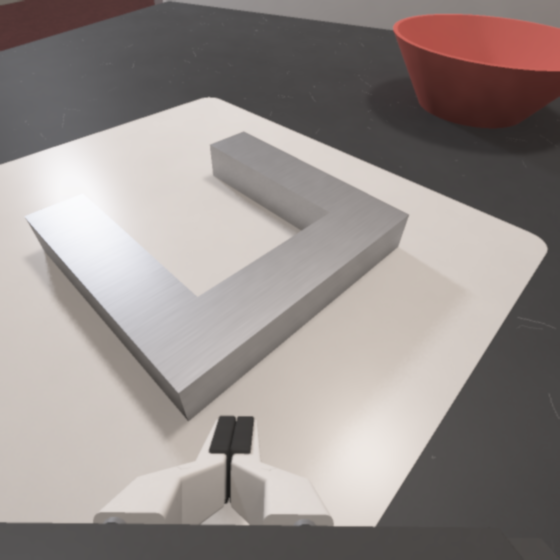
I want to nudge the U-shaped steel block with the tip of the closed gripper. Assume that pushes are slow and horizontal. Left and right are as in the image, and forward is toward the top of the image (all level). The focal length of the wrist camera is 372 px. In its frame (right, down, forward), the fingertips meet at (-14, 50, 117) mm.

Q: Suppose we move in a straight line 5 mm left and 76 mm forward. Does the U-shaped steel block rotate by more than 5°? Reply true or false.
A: true

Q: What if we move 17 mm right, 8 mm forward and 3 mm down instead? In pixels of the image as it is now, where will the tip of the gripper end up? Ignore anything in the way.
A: (290, 419)
